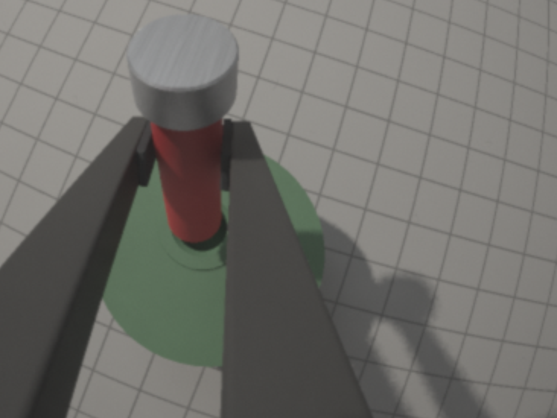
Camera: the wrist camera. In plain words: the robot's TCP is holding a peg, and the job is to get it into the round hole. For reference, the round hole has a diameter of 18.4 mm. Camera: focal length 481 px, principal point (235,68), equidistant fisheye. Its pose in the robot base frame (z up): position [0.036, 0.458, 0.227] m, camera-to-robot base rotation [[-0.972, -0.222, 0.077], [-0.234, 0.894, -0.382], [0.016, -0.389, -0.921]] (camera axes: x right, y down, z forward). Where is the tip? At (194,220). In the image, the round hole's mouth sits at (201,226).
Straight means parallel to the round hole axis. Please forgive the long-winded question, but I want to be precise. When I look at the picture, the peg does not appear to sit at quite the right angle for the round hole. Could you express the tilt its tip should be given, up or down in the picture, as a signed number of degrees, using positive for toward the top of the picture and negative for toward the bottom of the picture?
+21.9°

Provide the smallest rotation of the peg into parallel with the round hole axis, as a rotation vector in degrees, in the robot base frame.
[-22, -4, 0]

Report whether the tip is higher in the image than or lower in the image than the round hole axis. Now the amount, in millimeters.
0 mm

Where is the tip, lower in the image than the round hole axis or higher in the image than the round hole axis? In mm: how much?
0 mm

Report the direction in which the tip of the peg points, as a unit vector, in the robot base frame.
[-0.07, 0.37, -0.93]

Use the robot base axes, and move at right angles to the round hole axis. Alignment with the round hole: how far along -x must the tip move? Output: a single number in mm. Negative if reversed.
+1

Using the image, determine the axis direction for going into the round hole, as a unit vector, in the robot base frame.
[0.00, 0.00, -1.00]

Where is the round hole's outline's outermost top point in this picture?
(202,200)

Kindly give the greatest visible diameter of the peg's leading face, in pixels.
42 px

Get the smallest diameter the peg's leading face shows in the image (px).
37 px

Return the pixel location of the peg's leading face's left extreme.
(173,220)

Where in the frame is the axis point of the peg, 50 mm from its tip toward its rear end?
(187,122)

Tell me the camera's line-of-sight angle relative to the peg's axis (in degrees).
26.7 degrees

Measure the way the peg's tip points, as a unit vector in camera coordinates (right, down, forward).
[-0.03, 0.70, 0.71]

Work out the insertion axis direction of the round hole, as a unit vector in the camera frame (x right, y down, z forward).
[-0.02, 0.39, 0.92]

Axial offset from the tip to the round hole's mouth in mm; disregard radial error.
Unclear from nearly end-on: probably 15 to 34 mm. A side view would help.

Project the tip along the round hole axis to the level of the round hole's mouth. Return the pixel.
(198,225)

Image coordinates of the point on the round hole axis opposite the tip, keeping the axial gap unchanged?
(198,221)
